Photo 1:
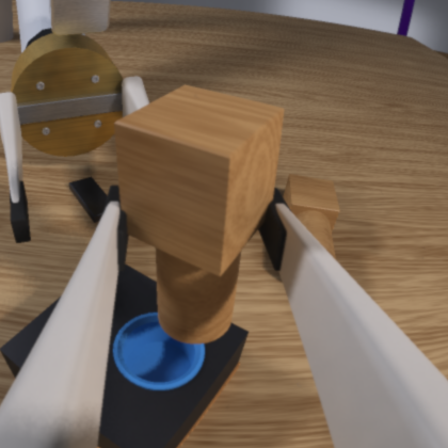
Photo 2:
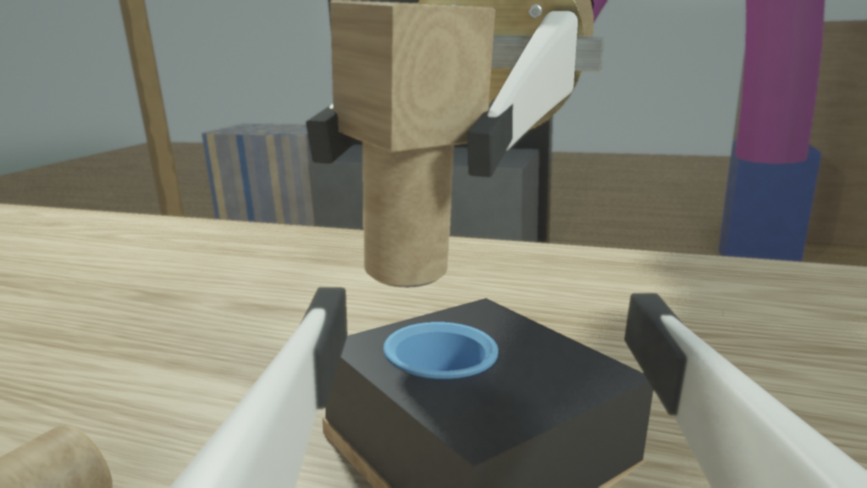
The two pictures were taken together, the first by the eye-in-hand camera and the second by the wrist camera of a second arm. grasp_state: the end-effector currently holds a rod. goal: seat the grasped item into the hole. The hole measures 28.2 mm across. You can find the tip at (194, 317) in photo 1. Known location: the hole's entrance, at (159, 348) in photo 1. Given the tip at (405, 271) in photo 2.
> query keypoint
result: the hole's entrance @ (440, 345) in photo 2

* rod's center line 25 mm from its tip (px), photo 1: (197, 267)
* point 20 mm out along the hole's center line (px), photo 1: (160, 320)
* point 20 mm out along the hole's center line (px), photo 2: (442, 285)
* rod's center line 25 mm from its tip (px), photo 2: (407, 193)
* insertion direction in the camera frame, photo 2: [-0.03, 0.96, 0.29]
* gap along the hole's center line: 23 mm
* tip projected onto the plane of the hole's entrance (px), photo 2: (405, 338)
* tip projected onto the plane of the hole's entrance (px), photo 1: (190, 349)
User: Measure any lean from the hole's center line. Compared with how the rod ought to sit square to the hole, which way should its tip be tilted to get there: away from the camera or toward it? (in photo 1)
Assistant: Away from the camera
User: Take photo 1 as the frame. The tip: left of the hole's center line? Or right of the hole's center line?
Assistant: right
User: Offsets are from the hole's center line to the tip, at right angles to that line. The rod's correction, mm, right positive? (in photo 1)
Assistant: -12 mm
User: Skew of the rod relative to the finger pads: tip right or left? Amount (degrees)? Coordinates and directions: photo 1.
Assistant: 2° right
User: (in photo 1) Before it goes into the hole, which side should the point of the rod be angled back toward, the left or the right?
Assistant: It should be angled back toward the left.
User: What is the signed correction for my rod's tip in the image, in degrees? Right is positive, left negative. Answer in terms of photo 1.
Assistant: -3°
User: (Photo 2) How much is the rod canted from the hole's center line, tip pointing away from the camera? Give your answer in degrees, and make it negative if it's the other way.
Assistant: 5
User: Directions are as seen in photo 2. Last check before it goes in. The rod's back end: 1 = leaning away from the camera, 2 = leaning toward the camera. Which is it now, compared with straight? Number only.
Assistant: 2
